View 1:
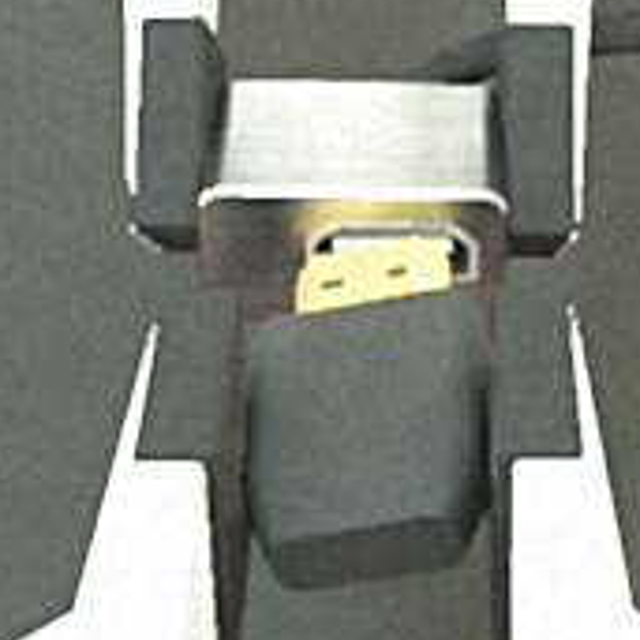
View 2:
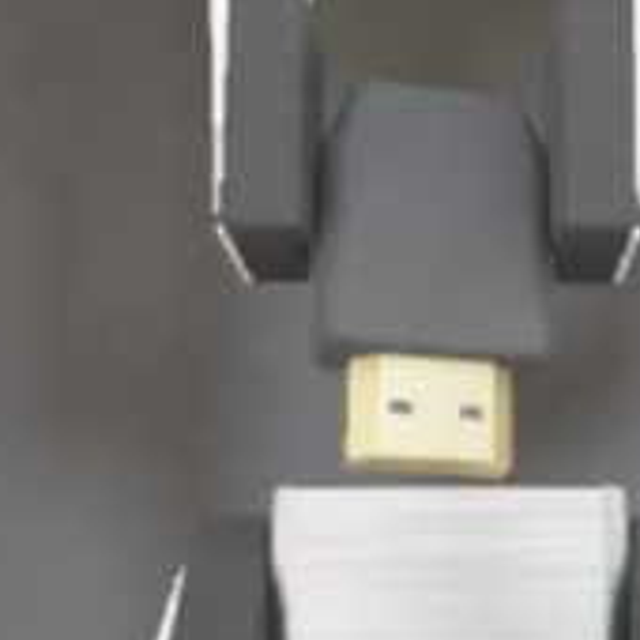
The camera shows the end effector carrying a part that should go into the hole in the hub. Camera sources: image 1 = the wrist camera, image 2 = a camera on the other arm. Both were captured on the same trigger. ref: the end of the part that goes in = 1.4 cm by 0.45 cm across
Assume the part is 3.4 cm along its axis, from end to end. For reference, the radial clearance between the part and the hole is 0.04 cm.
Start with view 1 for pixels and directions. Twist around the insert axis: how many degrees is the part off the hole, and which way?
16°, counterclockwise
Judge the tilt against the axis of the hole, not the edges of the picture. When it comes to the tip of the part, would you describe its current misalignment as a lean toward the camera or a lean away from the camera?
Toward
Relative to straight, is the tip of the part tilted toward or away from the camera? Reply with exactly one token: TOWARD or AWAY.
TOWARD
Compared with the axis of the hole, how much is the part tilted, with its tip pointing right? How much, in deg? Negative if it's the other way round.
-1
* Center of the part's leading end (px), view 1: (371, 262)
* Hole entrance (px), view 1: (391, 250)
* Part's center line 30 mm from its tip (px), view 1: (365, 519)
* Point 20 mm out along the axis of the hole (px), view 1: (388, 383)
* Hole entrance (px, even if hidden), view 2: (406, 491)
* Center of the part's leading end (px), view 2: (429, 466)
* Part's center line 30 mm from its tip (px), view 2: (433, 140)
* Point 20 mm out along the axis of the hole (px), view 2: (409, 257)
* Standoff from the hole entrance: 2 mm
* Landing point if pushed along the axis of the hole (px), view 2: (428, 491)
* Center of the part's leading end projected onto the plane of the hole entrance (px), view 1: (372, 249)
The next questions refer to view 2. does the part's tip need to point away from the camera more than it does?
yes
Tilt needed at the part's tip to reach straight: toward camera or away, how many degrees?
Away, 10°
